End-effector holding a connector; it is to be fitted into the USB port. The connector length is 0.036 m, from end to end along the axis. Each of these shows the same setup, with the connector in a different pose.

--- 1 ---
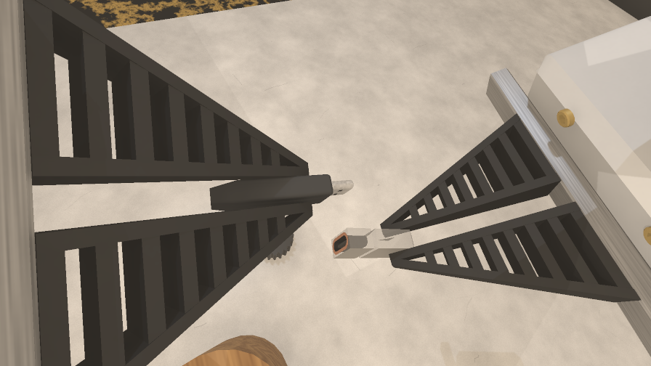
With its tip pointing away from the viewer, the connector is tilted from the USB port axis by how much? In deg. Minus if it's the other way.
-1
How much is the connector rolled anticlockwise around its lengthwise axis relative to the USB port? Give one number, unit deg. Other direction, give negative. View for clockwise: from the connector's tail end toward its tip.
-10
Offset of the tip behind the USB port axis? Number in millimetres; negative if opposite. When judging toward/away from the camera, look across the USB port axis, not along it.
-6.5
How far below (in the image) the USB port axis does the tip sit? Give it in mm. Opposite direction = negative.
-16.6
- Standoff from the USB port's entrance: 1.6 mm

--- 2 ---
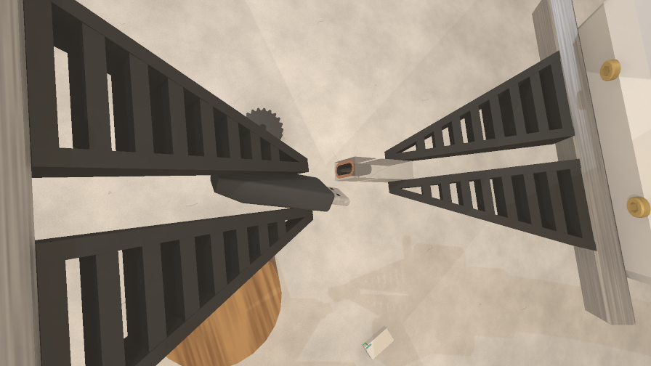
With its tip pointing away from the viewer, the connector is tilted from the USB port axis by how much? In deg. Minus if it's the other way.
7
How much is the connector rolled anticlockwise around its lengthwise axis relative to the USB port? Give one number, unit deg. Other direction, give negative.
-30
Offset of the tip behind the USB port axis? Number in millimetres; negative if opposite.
-3.0
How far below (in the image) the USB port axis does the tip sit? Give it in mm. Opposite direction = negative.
8.3
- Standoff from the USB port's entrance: 2.2 mm

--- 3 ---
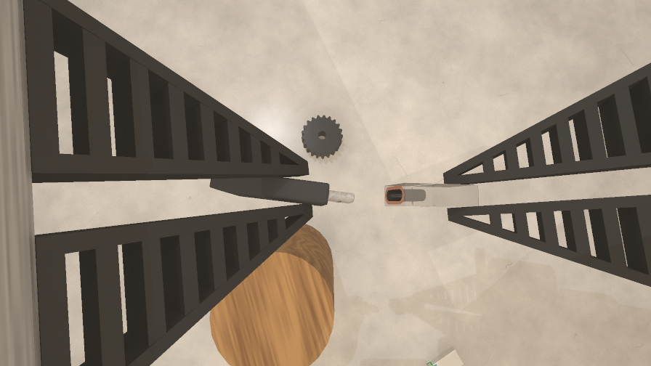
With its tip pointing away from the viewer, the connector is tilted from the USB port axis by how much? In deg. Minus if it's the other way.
-8
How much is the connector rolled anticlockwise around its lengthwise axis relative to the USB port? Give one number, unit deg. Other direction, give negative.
2
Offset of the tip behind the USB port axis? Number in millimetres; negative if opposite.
2.1
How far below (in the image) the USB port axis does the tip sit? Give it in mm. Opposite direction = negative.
1.1
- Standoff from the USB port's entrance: 11.8 mm
